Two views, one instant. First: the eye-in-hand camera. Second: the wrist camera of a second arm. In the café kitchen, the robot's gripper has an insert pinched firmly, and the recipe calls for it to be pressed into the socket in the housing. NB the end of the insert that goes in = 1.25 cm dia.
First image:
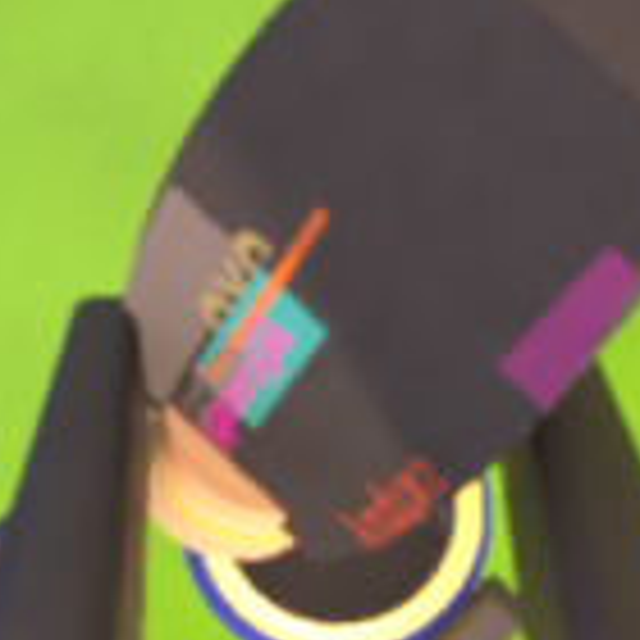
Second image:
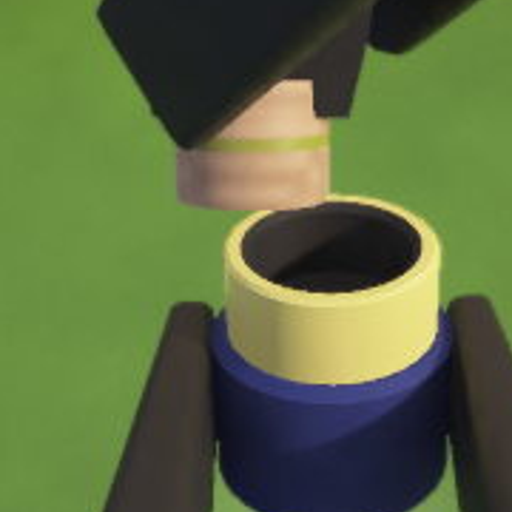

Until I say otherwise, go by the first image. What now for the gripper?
Swing the insert's tail end 15 deg left and 13 deg down in the image, pivoting on its leading end. Move the insert 6.9 mm right and 2.3 mm down in the image. Then guide it straight in.
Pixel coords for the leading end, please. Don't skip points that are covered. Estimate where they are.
x=230, y=467
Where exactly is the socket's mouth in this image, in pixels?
x=339, y=508
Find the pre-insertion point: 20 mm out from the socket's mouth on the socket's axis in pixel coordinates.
x=346, y=484
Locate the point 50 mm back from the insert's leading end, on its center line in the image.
x=495, y=115
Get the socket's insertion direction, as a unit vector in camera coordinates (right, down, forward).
[0.07, 0.27, 0.96]
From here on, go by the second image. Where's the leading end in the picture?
x=251, y=199
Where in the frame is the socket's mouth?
x=331, y=244
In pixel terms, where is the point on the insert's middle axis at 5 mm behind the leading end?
x=251, y=139
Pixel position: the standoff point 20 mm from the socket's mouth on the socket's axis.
x=328, y=28
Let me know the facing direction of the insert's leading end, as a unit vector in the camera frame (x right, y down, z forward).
[0.00, 1.00, 0.08]
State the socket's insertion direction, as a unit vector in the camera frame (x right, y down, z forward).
[0.04, 0.91, 0.42]
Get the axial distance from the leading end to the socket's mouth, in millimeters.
6.3 mm
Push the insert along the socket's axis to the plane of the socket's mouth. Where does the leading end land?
x=254, y=265
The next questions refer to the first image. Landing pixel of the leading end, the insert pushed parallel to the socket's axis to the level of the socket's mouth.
x=232, y=475
